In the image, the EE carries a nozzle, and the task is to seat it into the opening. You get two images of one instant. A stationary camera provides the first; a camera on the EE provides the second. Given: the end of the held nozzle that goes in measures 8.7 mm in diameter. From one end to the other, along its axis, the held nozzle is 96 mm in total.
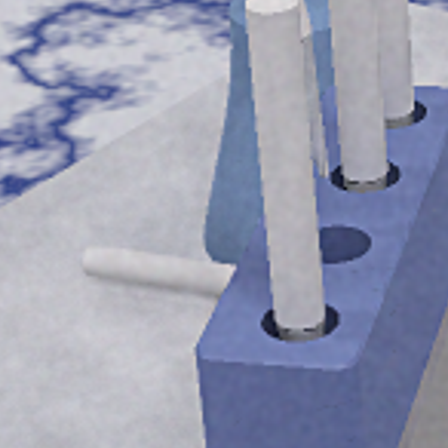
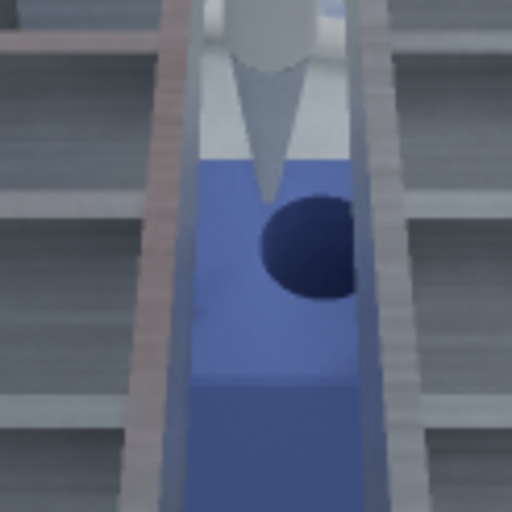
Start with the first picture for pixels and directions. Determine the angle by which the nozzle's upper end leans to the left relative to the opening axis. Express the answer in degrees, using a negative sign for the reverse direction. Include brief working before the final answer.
Lower end at (324, 175)
10 mm back along its center line: (313, 130)
If it were straight, that would be at (321, 129)
The difference has a component of 8.2 px to the left
At about 5.18 px/mm, that's 8.2 / 5.18 = 1.6 mm
Its upper end leans asin(1.6 / 10) = 9° that way, so its lower end points to the right
Final answer: +9

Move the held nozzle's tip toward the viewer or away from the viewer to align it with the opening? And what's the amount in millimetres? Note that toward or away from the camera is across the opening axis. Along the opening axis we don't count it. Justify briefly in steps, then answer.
The first picture: lower end at (324, 175), opening at (334, 244)
The second picture: lower end at (268, 196), opening at (322, 246)
Let g be the gap along the axis, d the offset away from the first picture's camera, and s the offset to the right in the first picture
s ≈ -0.8 mm
In the first picture it looks 13.5 mm out along the axis: 0.87 g + 0.5 d = 13.5
In the second picture it looks -6.1 mm across the axis (right is positive): -0.95 d - 0.3 s = -6.1
Solving: g = 11.7 mm, d = 6.7 mm
Final answer: 6.7 mm toward

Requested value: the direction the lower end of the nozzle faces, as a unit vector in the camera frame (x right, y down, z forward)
[0.26, 0.90, 0.36]

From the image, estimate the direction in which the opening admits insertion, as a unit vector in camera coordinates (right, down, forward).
[0.11, 0.91, 0.41]

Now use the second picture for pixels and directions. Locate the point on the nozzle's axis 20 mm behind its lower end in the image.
(269, 93)

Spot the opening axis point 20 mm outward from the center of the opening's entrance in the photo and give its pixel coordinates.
(325, 127)

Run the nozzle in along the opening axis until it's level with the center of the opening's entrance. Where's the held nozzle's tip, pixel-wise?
(268, 264)

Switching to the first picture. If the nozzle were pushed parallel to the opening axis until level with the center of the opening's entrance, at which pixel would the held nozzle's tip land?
(329, 227)

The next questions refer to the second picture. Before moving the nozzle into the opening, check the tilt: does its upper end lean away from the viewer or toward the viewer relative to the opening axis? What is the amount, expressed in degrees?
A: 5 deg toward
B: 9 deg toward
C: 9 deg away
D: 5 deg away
B

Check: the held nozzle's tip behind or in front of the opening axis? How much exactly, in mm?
2.6 mm in front

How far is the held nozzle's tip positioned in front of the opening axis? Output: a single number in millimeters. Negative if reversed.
+2.6
